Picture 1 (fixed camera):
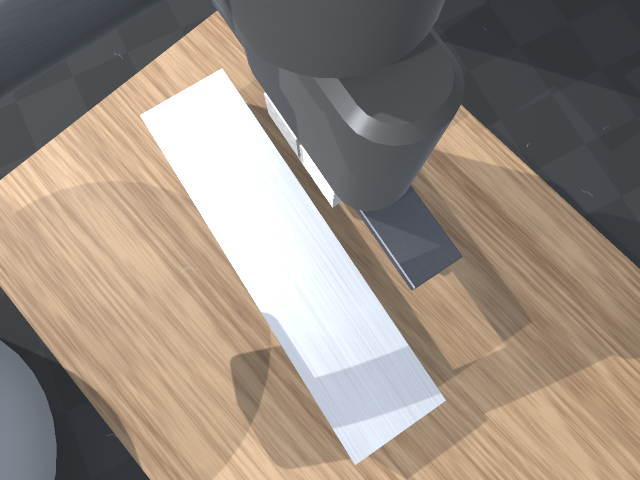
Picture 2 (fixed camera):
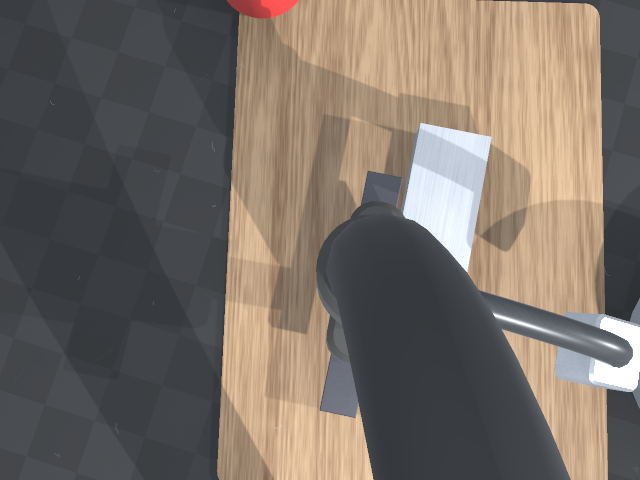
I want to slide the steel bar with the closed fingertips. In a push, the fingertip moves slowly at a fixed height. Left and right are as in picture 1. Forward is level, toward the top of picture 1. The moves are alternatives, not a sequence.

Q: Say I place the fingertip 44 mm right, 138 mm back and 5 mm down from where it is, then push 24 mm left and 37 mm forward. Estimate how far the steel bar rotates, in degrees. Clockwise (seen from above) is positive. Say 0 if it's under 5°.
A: 0

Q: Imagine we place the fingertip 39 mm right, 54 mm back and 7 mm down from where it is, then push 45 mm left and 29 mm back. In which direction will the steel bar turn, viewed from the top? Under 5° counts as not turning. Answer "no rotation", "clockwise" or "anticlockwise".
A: clockwise

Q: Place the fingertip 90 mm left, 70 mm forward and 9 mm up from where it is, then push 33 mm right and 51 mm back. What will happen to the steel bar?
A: It slides along with almost no turn.

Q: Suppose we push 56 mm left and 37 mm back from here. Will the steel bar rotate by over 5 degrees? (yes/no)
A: yes

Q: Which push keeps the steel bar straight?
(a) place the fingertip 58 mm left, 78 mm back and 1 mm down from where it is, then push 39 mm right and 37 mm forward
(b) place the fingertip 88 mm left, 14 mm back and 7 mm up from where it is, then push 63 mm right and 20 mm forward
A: (a)

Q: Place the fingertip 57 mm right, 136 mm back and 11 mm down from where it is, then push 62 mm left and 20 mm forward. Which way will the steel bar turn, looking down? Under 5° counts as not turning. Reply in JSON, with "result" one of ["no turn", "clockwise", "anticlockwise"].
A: {"result": "clockwise"}
